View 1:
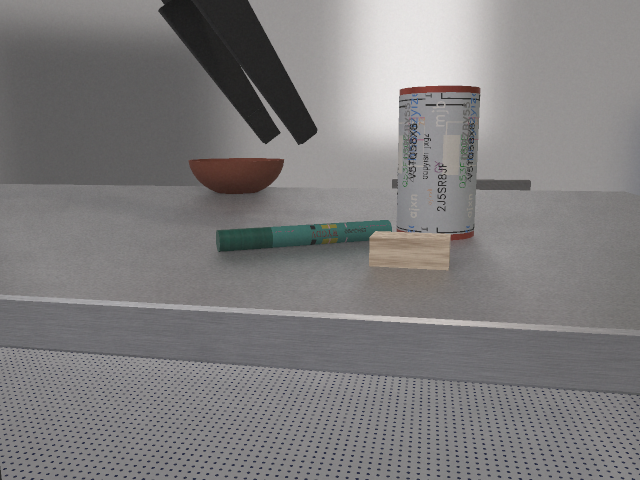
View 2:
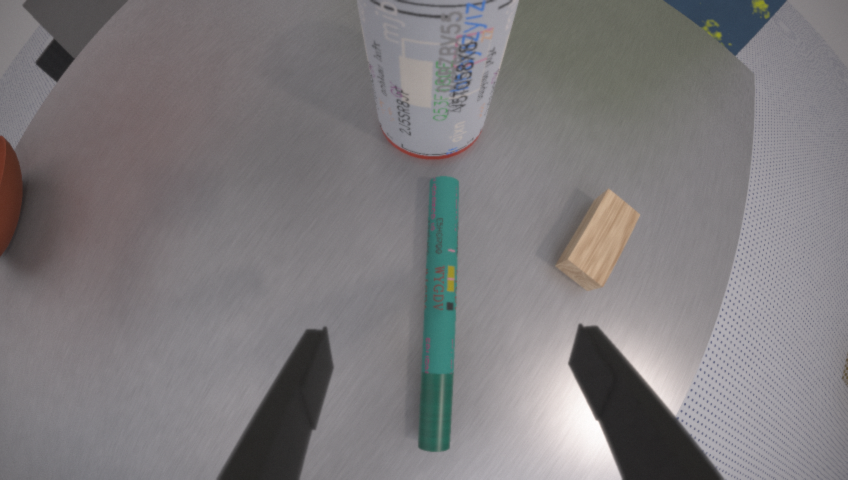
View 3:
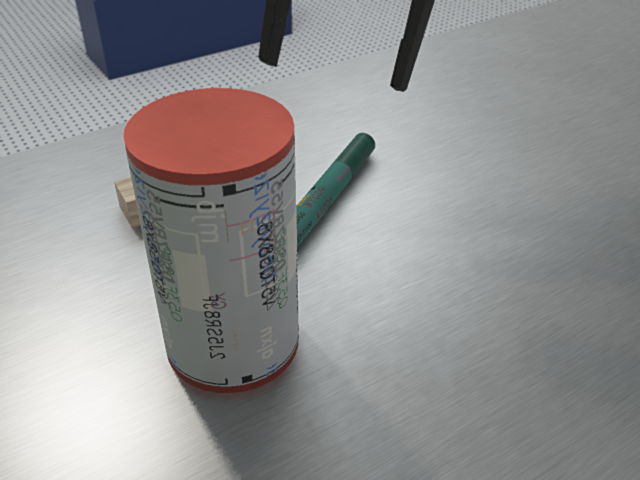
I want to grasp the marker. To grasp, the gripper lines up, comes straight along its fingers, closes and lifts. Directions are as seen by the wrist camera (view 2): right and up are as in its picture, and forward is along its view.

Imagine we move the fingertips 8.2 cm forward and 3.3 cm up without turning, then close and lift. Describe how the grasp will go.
It's held firmly, and lifts cleanly.

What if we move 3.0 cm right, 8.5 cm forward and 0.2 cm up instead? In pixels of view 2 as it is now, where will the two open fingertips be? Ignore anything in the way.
[427, 297] and [561, 295]

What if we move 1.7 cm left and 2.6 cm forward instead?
[304, 325] and [503, 327]

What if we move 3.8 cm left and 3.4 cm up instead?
[216, 233] and [451, 233]

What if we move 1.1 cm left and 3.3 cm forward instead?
[324, 322] and [513, 322]

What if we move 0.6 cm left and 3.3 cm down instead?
[320, 440] and [545, 438]

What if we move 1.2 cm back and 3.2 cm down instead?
[329, 459] and [575, 451]

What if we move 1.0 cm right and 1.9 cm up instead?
[362, 286] and [604, 283]

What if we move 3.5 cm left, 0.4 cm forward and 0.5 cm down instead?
[237, 351] and [461, 362]
